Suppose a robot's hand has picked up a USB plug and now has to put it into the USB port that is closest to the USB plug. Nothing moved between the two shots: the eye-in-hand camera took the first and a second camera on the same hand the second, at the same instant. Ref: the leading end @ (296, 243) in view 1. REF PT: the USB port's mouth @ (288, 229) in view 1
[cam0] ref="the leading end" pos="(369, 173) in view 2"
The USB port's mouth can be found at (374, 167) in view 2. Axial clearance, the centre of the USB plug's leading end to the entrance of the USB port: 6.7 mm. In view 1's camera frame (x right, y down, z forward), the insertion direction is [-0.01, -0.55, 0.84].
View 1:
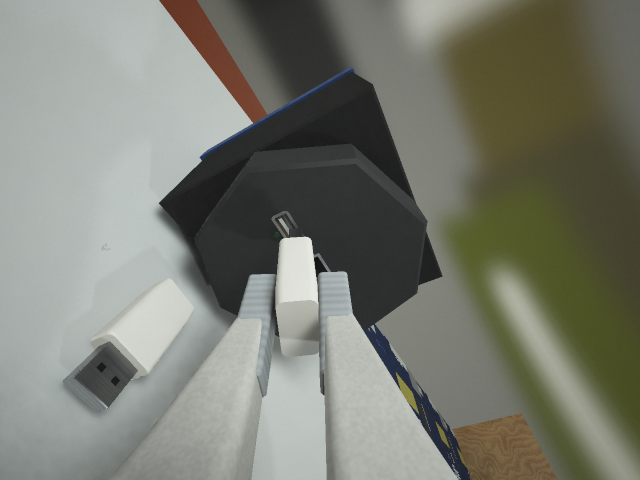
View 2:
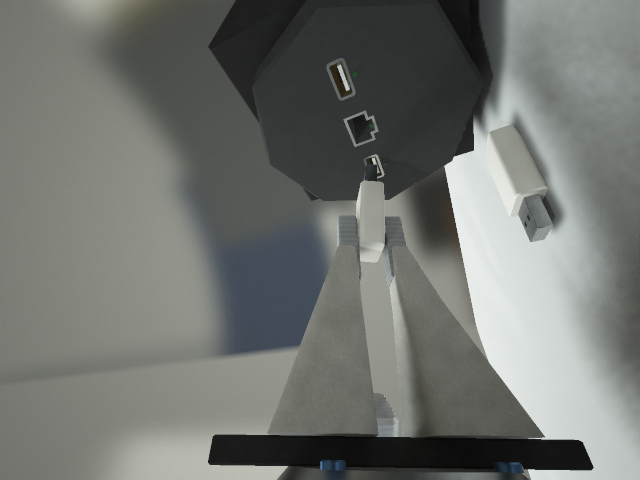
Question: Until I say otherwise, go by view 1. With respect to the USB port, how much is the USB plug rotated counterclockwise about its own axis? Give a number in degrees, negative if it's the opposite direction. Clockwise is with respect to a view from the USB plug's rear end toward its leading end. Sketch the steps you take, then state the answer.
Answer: Across its leading end, its midline runs from (290, 244) to (303, 243)
Matched to the USB port, that would run from (291, 246) to (302, 240)
So it's rolled about 25° clockwise
Answer: -25
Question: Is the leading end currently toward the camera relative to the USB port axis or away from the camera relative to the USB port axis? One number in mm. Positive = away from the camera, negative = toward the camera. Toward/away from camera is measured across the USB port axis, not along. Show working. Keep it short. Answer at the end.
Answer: View 1: leading end at (296, 243), USB port at (288, 229)
View 2: leading end at (369, 173), USB port at (374, 167)
Let g be the gap along the axis, d the offset away from view 1's camera, and s the offset to the right in view 1
s ≈ 3.5 mm
In view 1 it looks 4.6 mm out along the axis: 0.52 g + 0.85 d - 0.03 s = 4.6
In view 2 it looks 2.2 mm out along the axis: 0.65 g - 0.68 d - 0.34 s = 2.2
Solving: g = 6.7 mm, d = 1.4 mm
Answer: 1.4
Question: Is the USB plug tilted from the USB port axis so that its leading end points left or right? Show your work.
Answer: Leading end at (296, 243)
30 mm back along its center line: (298, 297)
If it were straight, that would be at (290, 307)
The difference has a component of 6.0 px right
At about 3.86 px/mm, that's 6.0 / 3.86 = 1.6 mm
Its rear end leans asin(1.6 / 30) = 3° that way, so its leading end points left
Answer: Left
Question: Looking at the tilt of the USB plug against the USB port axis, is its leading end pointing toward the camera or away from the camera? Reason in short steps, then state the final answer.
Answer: If it were straight, the USB plug would be seen about 34° from end-on
It's seen about 28° from end-on
Its rear end leans 34 - 28 = 6° toward the camera, so its leading end points away from the camera
Answer: Away
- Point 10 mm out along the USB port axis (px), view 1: (286, 244)
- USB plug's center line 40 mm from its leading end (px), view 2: (369, 249)
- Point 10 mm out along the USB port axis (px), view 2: (376, 181)
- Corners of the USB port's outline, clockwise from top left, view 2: (365, 159), (375, 156), (382, 175), (372, 178)
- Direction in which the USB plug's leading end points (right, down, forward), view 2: [0.09, -0.86, 0.50]
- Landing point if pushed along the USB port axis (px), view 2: (368, 163)
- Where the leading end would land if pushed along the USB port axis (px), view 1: (297, 233)
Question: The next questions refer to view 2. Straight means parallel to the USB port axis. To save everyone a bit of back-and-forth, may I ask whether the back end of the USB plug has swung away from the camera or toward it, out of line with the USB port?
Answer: Away
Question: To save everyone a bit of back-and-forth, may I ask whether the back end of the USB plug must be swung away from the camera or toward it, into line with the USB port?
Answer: Toward
